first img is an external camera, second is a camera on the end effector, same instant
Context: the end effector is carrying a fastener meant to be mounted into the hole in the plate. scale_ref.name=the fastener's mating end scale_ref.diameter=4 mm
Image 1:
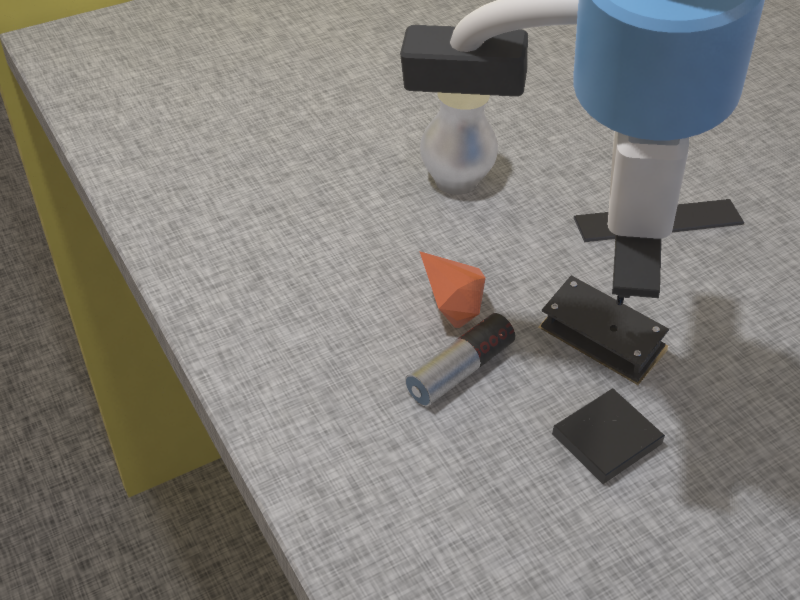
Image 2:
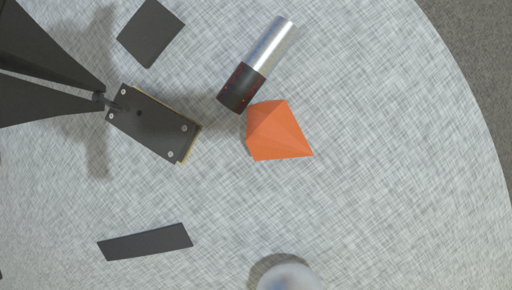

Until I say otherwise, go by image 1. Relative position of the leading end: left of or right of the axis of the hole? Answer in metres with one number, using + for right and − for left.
0.0011
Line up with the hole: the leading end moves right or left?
left
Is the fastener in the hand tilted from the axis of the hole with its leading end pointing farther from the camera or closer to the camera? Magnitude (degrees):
Unclear from this view: somewhere between 1° closer and 29° farther. A closer look or another angle would help.
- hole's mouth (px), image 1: [613, 328]
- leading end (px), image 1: [619, 302]
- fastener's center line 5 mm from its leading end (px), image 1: [620, 298]
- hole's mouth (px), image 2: [139, 113]
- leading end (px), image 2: [119, 109]
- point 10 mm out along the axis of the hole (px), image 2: [132, 111]
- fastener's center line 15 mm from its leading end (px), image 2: [107, 102]
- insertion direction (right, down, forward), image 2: [0.00, 0.00, 1.00]
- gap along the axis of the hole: 0.0260 m
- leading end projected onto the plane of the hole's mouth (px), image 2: [137, 113]
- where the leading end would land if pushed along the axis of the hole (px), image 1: [615, 328]
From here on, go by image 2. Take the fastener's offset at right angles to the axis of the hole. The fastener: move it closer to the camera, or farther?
Closer
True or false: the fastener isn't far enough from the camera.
False
